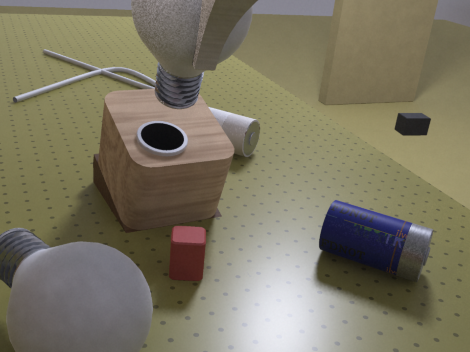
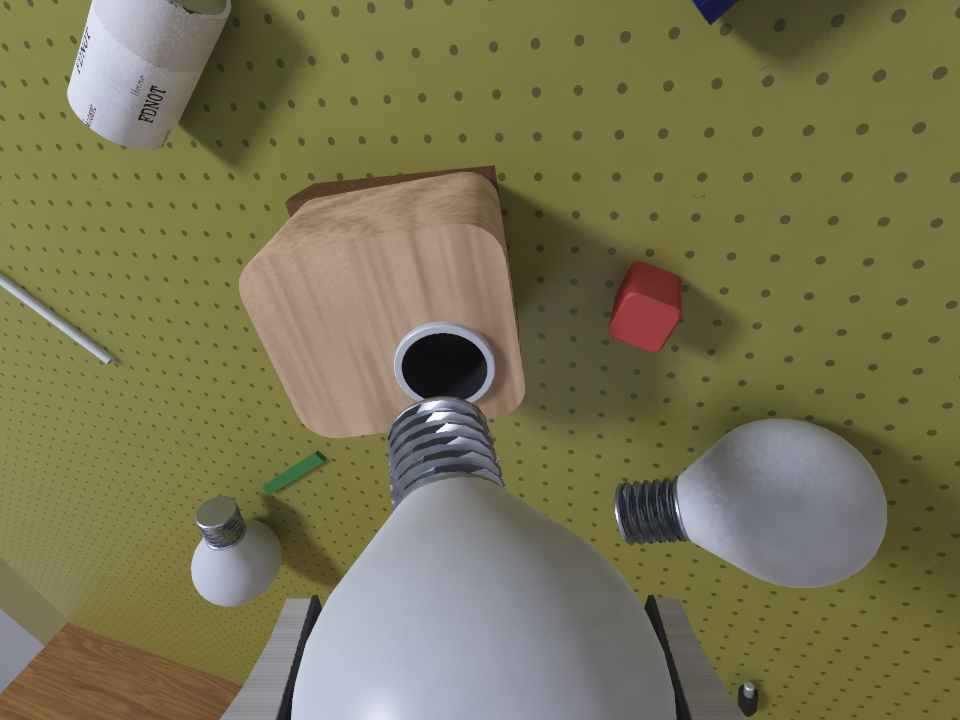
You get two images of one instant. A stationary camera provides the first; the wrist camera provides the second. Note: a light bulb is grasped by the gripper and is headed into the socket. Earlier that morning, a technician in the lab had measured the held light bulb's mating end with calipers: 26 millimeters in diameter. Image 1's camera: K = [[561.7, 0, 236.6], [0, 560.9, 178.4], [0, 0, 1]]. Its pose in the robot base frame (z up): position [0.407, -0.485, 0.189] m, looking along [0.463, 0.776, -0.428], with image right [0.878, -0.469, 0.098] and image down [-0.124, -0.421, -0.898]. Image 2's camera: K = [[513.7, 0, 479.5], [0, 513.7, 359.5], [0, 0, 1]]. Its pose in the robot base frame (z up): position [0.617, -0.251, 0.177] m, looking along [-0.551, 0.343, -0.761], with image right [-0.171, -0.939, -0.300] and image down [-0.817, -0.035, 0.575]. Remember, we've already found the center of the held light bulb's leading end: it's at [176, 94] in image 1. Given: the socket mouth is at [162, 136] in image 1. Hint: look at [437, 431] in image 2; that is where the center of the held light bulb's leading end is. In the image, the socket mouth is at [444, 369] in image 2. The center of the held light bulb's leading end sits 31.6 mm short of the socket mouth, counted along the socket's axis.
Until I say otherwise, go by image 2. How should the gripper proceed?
Tilt the light bulb's rear end 11 deg to the left and 2 deg nearer to the camera, pivoting on its leading end. Move the light bulb 3.0 mm further from the camera. Then push it straight in.
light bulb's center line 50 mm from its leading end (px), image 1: [189, 24]
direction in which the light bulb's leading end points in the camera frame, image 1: [-0.22, 0.58, 0.78]
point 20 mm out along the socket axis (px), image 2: [440, 411]
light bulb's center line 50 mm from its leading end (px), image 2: [472, 630]
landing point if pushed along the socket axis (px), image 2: [444, 361]
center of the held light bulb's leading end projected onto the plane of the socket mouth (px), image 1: [167, 136]
